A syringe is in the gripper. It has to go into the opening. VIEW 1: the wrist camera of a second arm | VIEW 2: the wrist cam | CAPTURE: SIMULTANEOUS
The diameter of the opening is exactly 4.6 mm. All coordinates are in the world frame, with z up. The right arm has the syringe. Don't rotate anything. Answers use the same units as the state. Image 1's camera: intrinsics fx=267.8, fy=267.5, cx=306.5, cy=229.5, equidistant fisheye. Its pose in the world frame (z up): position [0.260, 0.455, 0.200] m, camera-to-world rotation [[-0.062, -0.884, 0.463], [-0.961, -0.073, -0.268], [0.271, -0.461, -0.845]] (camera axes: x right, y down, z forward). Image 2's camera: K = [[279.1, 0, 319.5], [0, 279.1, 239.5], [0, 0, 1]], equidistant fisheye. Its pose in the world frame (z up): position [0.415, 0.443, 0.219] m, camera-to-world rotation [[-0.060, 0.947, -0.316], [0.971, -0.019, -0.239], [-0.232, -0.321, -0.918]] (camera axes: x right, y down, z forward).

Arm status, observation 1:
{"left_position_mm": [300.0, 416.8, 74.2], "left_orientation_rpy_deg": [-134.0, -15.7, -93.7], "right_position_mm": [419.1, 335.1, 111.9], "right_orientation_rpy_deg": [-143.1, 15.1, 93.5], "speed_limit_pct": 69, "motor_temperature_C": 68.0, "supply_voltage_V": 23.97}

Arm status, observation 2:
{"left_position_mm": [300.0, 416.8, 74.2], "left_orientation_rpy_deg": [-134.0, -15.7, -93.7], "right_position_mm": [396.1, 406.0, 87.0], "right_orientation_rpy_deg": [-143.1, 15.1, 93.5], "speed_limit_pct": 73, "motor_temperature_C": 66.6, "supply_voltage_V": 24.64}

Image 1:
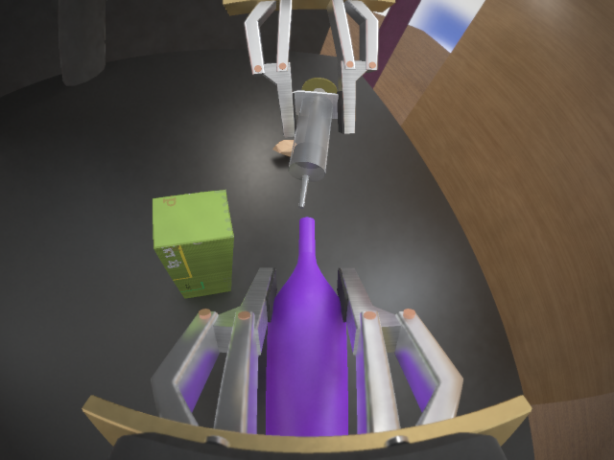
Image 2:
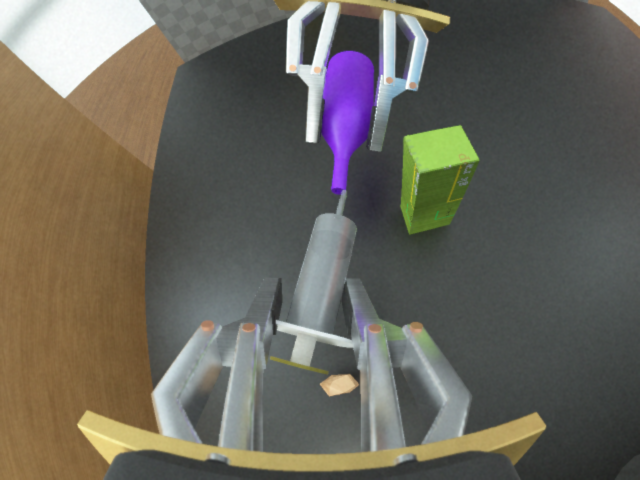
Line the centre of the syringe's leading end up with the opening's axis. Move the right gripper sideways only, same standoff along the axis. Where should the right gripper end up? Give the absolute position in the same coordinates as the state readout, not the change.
[395.8, 400.7, 80.0]
